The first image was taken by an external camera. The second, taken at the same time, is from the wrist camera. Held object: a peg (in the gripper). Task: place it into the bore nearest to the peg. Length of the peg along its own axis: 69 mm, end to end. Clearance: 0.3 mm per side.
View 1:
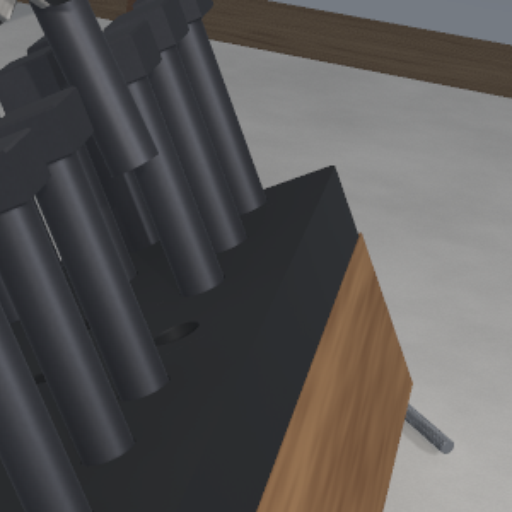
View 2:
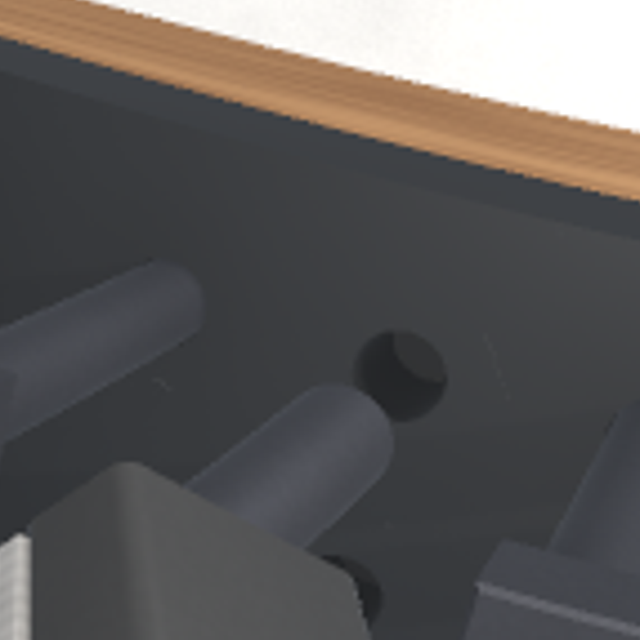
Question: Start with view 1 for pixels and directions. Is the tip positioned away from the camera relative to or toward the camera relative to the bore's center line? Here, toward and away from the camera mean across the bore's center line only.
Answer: Toward
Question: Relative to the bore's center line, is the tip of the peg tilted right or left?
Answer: Right
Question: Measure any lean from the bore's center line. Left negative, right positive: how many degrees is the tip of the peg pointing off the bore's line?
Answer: 3.8°
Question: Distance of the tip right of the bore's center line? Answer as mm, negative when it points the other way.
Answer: 4.7
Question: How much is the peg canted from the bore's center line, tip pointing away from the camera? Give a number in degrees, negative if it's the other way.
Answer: -5.5
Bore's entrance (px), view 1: x=175, y=333
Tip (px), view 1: x=135, y=165
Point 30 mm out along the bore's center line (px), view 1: x=119, y=192
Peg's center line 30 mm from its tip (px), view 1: x=64, y=13
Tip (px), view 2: x=338, y=437
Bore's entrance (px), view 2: x=399, y=376
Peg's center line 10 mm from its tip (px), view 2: x=285, y=483
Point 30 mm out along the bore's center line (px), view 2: x=298, y=471
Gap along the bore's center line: 34.4 mm
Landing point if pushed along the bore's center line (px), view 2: x=447, y=331
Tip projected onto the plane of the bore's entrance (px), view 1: x=200, y=331
